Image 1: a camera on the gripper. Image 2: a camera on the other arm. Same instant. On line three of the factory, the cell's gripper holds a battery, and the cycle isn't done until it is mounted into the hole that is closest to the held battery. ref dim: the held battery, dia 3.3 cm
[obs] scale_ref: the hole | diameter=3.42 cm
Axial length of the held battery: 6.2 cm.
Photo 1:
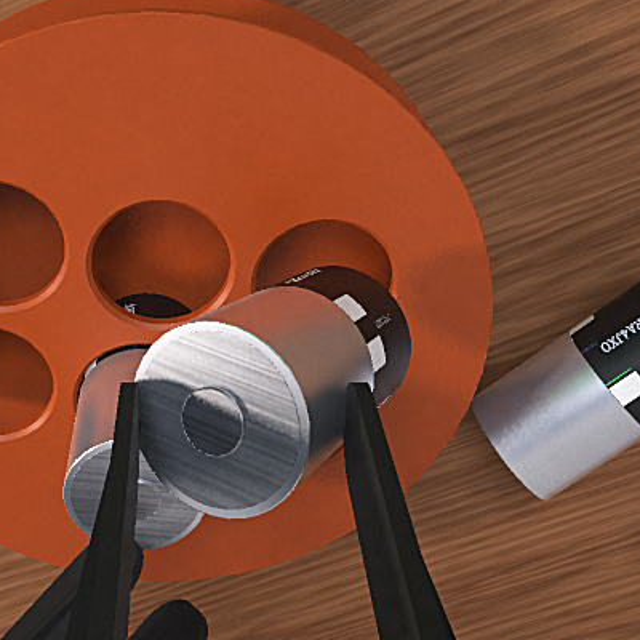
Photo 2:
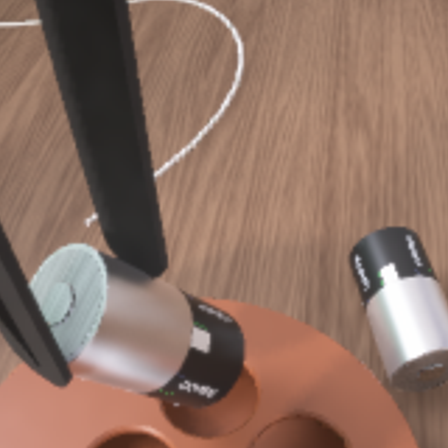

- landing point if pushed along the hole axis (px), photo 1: [324, 285]

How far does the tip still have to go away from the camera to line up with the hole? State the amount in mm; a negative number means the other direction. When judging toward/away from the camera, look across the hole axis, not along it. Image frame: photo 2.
0.0
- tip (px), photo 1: [338, 339]
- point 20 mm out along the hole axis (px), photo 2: [204, 362]
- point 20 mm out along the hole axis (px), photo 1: [336, 331]
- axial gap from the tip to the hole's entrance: 23.1 mm
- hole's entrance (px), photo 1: [325, 285]

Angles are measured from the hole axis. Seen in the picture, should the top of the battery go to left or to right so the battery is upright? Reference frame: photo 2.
right
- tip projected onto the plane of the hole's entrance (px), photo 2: [208, 391]
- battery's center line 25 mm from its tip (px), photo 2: [152, 338]
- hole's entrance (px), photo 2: [209, 391]
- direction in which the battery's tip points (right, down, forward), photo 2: [0.53, 0.21, 0.82]
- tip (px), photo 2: [202, 357]
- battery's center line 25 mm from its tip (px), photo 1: [296, 366]

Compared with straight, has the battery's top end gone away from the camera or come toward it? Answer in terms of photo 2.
Toward

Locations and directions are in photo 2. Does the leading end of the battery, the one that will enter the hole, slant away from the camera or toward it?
away

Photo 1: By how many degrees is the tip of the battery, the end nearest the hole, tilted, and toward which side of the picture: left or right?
22° to the right

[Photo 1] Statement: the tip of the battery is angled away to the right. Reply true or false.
true
